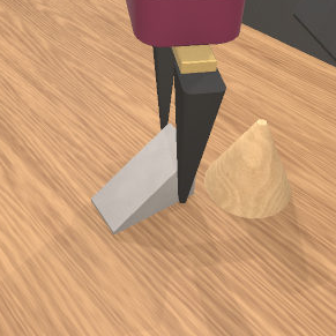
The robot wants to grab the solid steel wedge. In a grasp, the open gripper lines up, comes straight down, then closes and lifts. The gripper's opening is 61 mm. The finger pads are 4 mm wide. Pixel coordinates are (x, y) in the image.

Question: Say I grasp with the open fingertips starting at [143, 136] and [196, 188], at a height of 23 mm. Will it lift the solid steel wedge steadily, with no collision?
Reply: Yes.
